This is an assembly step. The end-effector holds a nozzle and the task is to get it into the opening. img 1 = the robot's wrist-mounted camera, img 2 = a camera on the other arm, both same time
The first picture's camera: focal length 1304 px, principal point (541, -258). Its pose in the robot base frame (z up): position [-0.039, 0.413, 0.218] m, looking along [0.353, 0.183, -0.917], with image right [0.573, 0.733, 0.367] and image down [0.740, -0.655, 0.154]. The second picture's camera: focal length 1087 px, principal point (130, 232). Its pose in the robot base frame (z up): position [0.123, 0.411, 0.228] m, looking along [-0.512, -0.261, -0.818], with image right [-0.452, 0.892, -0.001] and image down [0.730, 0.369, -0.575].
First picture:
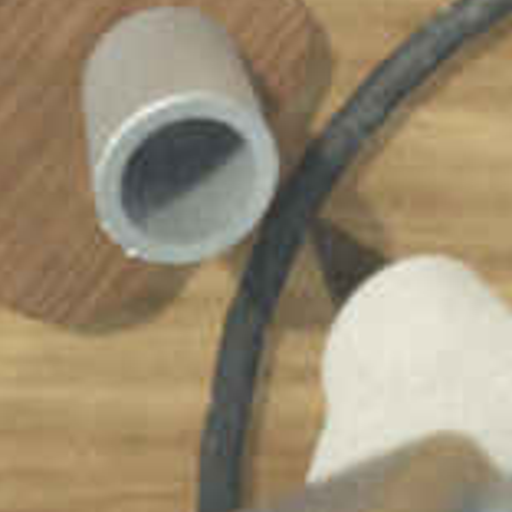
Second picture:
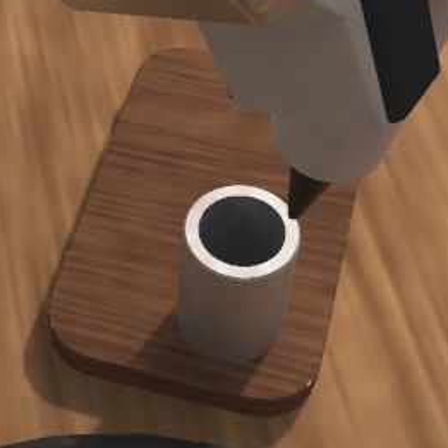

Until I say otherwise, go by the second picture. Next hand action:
Tilt the nozzle's rear end 5.6 degrees left and 6.9 degrees to the far side, pivoting on its leading end. Move the nozzle 7 mm left and 7 mm to the far side. Then push it straight in.
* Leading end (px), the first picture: (312, 221)
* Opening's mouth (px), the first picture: (189, 180)
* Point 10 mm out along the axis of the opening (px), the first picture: (200, 227)
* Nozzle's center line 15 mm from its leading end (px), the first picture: (372, 297)
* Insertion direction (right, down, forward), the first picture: [-0.37, -0.15, 0.92]
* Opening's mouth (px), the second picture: (241, 230)
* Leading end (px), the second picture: (293, 214)
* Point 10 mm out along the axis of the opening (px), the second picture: (247, 193)
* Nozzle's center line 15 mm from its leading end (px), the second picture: (316, 162)
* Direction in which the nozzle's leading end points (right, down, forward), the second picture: [-0.07, 0.46, 0.89]
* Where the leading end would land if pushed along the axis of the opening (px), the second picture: (281, 273)
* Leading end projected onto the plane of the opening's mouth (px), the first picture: (282, 150)

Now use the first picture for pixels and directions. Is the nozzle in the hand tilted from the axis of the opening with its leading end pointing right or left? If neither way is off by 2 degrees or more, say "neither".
Left

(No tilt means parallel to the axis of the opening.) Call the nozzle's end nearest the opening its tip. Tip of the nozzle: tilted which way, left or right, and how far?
8.7° to the left
